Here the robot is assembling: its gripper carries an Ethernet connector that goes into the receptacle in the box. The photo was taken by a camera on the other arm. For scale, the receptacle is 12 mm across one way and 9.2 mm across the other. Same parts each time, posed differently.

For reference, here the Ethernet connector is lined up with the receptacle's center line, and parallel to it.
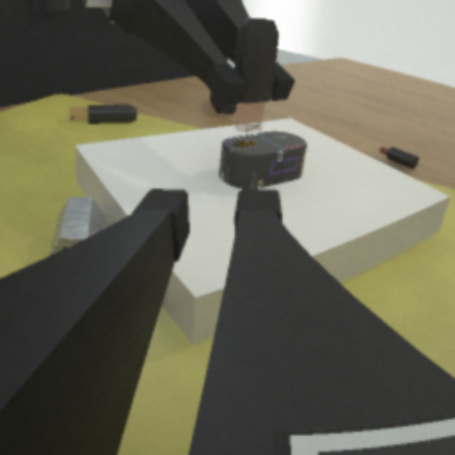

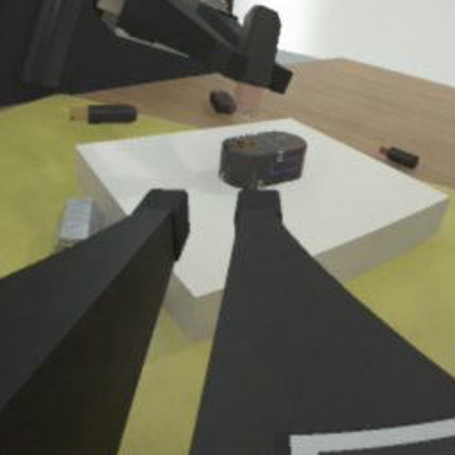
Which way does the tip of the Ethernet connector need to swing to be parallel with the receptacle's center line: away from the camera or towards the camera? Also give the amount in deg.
Away, 20.1 degrees
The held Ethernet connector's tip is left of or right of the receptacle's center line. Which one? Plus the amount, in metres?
Left, 0.0028 m
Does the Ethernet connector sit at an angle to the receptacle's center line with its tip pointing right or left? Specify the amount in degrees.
Left, 5.3 degrees
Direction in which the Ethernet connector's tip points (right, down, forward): [-0.20, 0.98, -0.03]

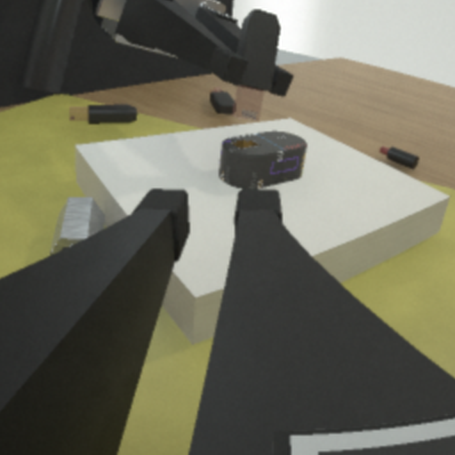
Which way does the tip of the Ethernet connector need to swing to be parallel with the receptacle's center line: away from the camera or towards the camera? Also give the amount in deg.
Away, 19.8 degrees
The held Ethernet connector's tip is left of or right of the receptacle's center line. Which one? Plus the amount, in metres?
Left, 0.0018 m
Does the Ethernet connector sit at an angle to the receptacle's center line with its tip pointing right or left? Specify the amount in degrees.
Left, 3.4 degrees
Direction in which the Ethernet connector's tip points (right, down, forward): [-0.17, 0.98, -0.03]

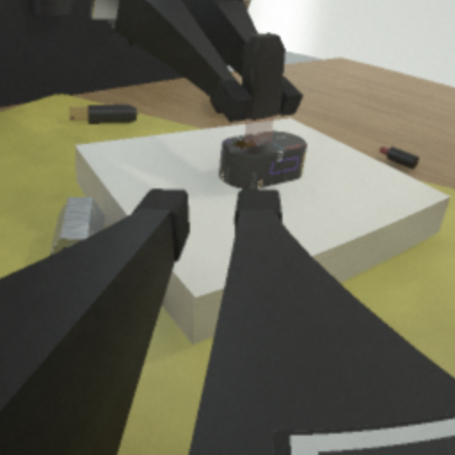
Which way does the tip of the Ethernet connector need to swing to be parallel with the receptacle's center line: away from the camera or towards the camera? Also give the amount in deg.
Towards, 5.2 degrees
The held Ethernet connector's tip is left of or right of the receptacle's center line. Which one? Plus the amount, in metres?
Right, 0.0056 m
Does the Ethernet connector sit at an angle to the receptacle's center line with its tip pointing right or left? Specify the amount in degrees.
Right, 2.7 degrees
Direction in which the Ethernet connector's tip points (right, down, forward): [-0.06, 0.92, 0.40]

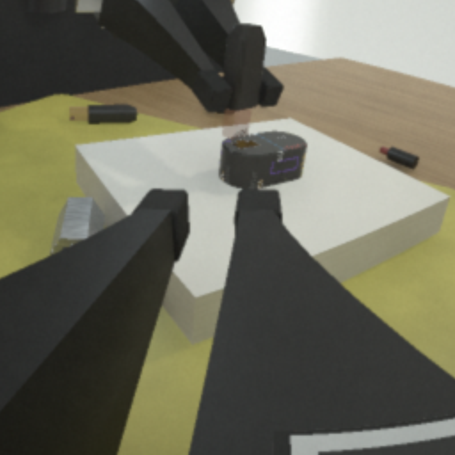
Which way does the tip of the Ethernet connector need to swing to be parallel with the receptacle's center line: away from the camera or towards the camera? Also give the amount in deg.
Towards, 0.1 degrees
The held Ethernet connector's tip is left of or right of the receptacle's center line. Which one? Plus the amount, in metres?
Left, 0.0057 m
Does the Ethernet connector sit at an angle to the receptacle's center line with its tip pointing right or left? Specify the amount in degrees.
Left, 0.9 degrees
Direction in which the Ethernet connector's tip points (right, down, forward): [-0.12, 0.94, 0.31]

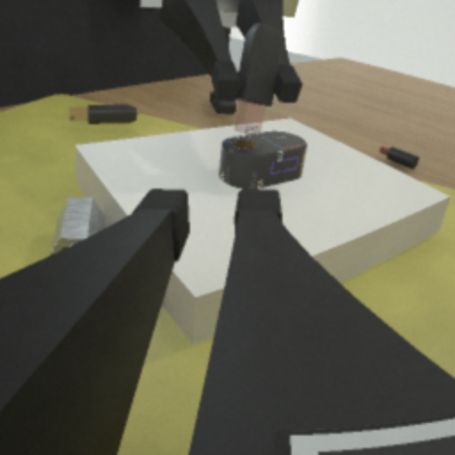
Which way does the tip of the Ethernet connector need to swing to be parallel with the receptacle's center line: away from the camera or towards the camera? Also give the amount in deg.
Away, 21.7 degrees
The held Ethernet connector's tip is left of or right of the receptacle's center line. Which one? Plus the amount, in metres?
Left, 0.0001 m
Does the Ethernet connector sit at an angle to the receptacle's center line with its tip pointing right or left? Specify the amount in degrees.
Left, 3.8 degrees
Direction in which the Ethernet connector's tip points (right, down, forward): [-0.18, 0.98, -0.06]

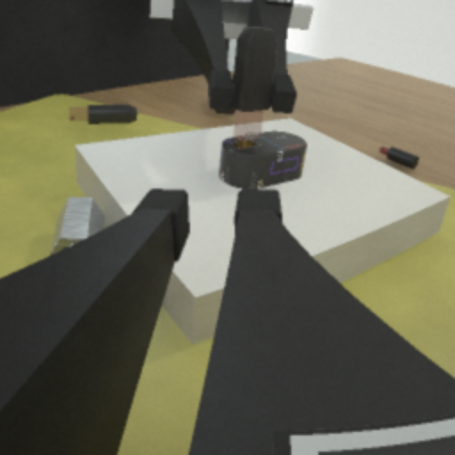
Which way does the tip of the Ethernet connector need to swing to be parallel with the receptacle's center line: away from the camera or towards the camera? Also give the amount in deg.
Away, 2.1 degrees
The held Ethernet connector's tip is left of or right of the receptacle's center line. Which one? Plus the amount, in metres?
Right, 0.0001 m
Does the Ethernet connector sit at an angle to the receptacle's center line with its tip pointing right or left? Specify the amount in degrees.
Right, 0.5 degrees
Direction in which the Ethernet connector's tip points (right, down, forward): [-0.10, 0.96, 0.28]

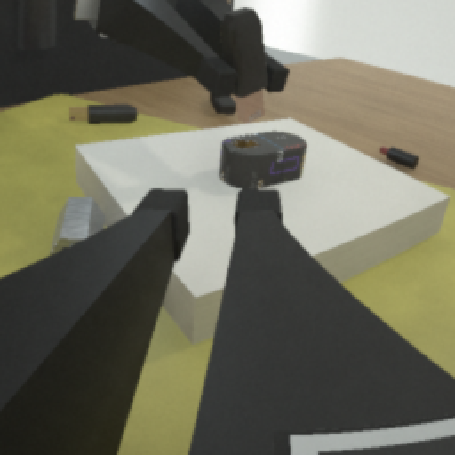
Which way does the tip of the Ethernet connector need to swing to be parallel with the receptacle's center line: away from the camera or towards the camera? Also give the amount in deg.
Towards, 10.1 degrees
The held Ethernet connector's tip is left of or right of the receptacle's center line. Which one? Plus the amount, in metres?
Right, 0.0010 m
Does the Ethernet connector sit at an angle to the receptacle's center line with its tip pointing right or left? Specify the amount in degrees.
Right, 11.5 degrees
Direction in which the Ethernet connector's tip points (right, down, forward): [0.10, 0.88, 0.46]
